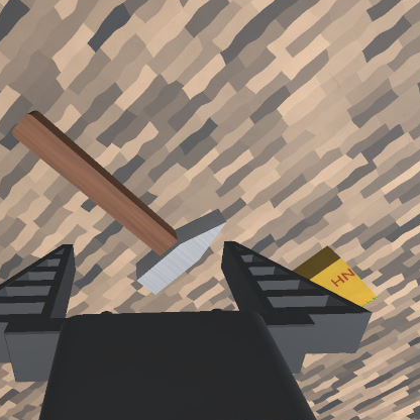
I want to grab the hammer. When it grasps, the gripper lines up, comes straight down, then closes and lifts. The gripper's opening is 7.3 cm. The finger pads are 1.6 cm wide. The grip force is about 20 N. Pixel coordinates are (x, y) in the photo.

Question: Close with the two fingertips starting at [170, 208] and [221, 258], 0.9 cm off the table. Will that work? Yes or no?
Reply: Yes
